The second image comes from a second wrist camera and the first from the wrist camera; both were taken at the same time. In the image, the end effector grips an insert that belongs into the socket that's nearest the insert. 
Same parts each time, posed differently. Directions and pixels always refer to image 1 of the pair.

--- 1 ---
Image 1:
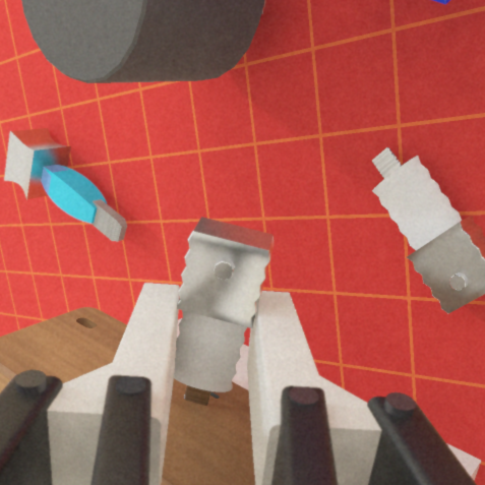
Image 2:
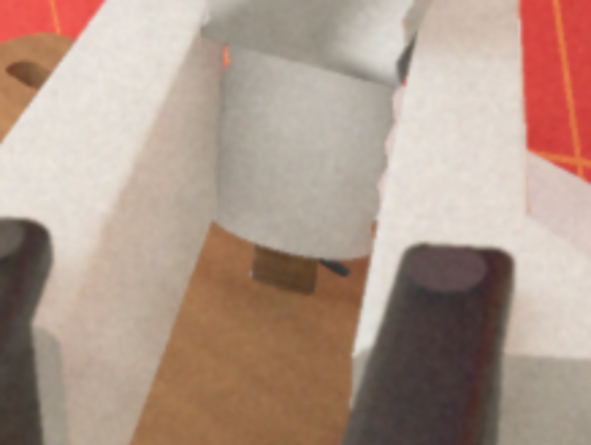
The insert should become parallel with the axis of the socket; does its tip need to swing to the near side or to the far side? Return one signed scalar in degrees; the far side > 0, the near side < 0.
-3

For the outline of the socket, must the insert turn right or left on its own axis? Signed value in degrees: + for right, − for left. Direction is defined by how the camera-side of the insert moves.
-30

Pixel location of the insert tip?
[195, 401]

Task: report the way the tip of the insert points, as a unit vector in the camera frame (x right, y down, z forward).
[-0.20, 0.86, 0.47]

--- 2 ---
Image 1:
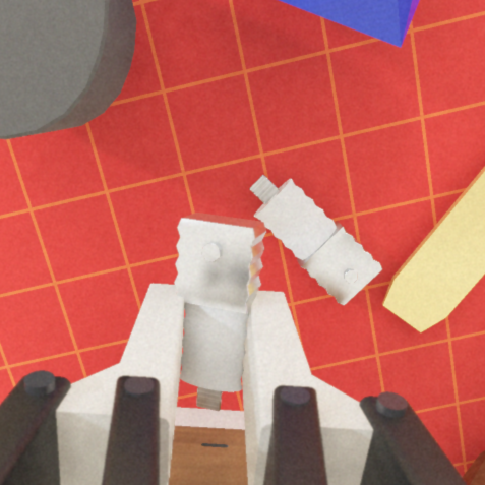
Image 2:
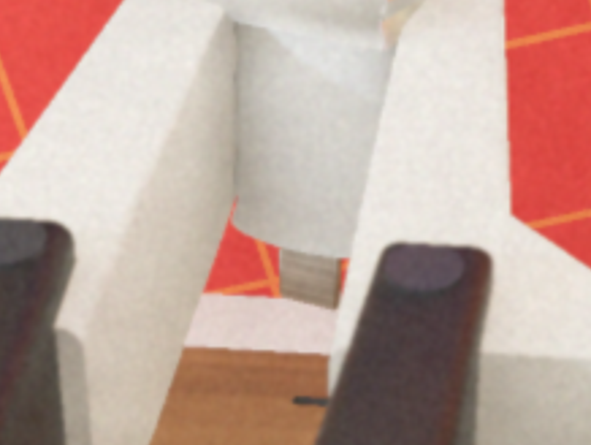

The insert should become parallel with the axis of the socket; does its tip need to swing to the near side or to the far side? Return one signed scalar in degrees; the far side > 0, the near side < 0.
0

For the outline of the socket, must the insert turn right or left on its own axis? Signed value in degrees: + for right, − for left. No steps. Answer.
20

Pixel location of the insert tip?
[208, 407]

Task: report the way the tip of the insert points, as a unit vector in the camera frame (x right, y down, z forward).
[-0.08, 0.95, 0.30]

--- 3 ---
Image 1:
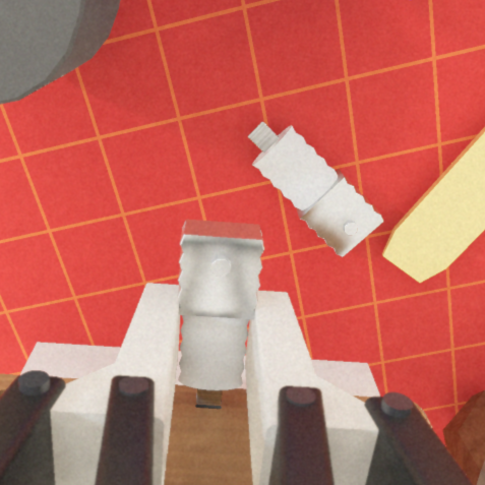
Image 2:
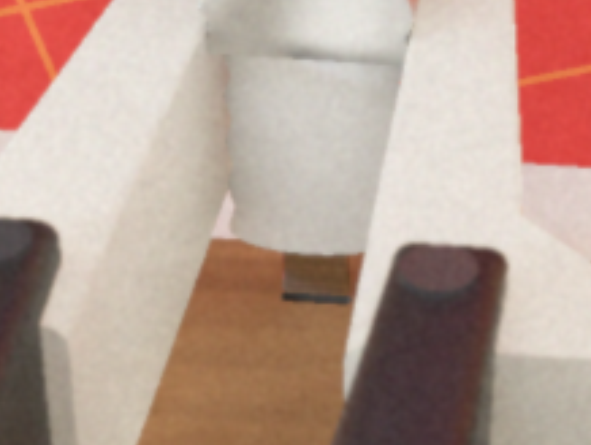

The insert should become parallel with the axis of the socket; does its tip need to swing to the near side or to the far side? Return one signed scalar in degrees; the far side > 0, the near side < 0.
0

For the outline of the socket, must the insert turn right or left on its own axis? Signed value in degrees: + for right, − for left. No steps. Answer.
0

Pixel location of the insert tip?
[208, 403]

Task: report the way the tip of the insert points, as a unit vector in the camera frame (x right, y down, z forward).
[-0.08, 0.89, 0.45]

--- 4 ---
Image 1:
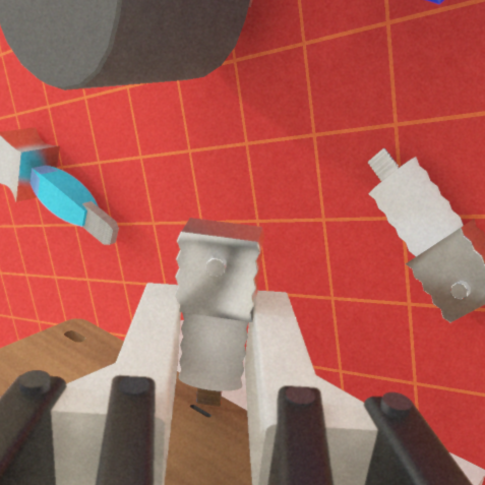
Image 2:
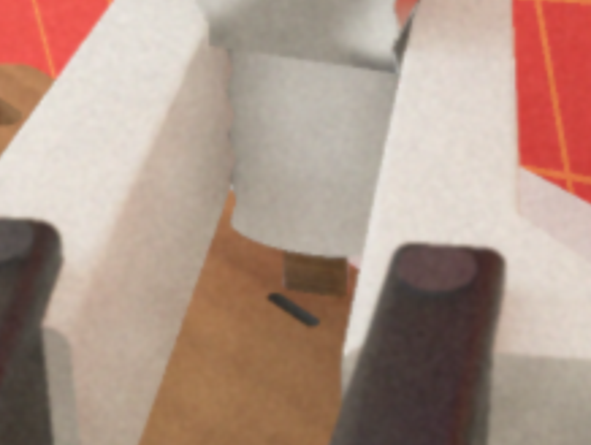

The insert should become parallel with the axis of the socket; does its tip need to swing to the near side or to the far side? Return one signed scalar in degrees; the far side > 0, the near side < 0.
0

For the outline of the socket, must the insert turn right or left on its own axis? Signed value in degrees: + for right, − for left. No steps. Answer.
-30

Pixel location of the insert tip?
[208, 403]

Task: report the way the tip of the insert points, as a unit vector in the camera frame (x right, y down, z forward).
[-0.08, 0.89, 0.45]

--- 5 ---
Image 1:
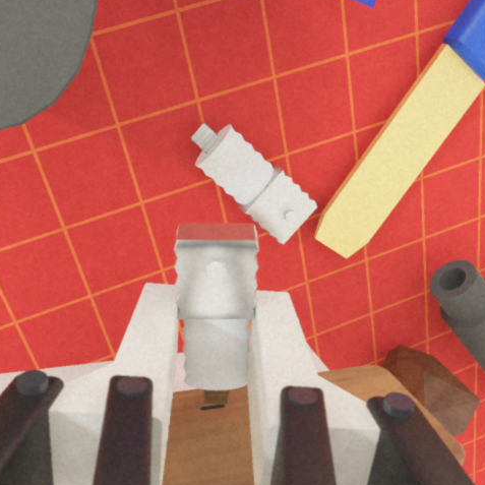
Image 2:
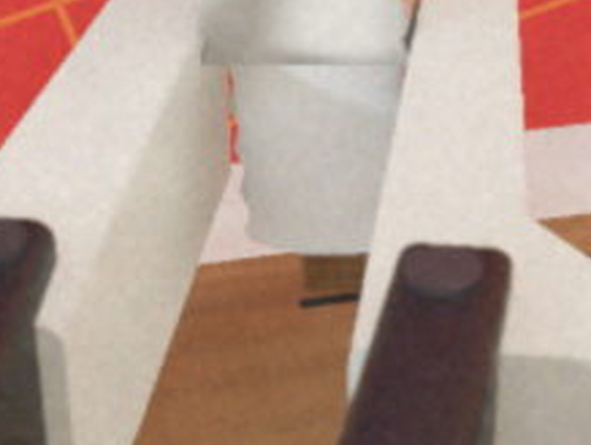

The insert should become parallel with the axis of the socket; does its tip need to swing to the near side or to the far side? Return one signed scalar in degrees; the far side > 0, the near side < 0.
-2

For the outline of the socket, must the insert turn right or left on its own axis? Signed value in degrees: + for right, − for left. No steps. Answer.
19

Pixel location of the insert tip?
[216, 403]

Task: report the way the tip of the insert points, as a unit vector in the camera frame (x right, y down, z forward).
[-0.01, 0.88, 0.48]

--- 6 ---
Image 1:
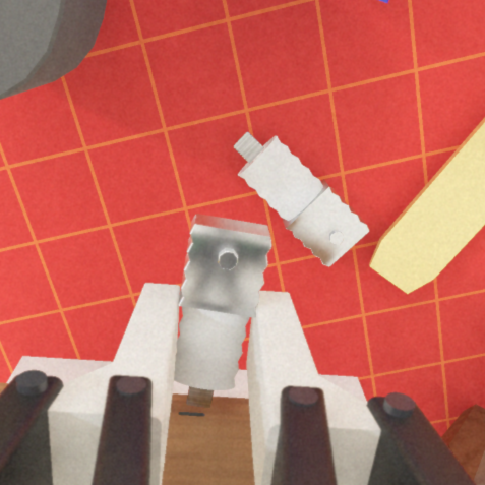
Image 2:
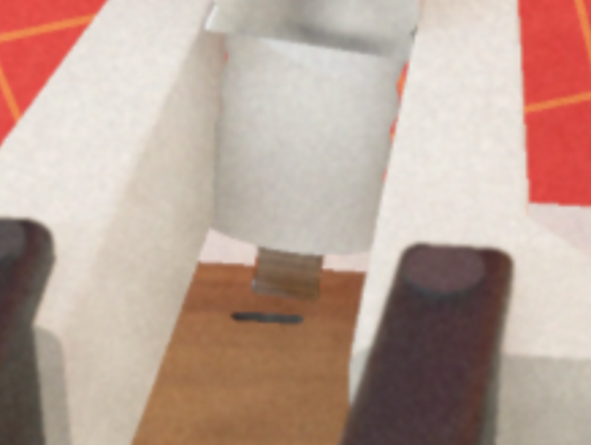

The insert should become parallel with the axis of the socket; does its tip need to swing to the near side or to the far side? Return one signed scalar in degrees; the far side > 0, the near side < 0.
2

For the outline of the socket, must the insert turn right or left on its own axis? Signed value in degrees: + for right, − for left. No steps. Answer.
0

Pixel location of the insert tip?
[198, 405]

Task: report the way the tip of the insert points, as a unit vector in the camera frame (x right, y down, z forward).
[-0.17, 0.92, 0.36]
